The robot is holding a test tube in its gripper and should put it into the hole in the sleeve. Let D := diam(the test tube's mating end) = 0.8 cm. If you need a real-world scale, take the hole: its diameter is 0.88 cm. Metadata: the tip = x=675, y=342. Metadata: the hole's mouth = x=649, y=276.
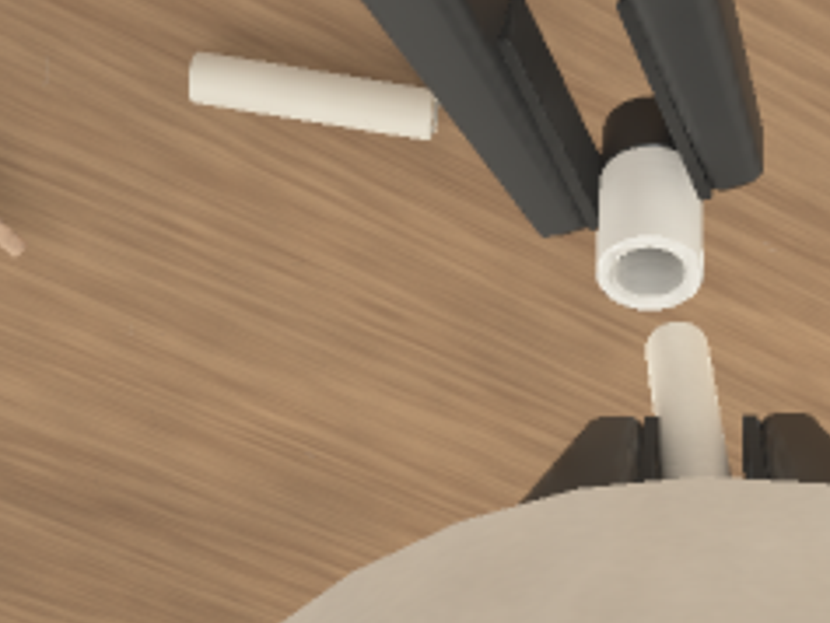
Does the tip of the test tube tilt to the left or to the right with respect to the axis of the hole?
left
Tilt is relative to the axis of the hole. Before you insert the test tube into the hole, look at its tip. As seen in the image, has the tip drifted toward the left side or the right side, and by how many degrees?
The left side, 6 degrees
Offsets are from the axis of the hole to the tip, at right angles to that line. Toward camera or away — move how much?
12 mm toward the camera.
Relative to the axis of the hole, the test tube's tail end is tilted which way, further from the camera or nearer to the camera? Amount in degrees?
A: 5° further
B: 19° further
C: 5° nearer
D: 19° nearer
C
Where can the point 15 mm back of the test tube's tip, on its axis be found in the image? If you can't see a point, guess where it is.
x=689, y=427
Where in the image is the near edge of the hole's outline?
x=649, y=251
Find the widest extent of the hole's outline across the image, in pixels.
72
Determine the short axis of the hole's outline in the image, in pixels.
49
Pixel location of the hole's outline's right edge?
x=685, y=276
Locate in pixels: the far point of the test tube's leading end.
x=675, y=361
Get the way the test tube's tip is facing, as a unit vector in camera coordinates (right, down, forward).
[-0.11, -0.71, 0.70]
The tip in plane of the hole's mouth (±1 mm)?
yes
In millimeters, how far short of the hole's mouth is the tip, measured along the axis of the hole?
1 mm
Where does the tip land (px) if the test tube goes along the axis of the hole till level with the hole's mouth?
x=675, y=338
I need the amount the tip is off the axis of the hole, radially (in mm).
12
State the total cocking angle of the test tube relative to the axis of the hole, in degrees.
8
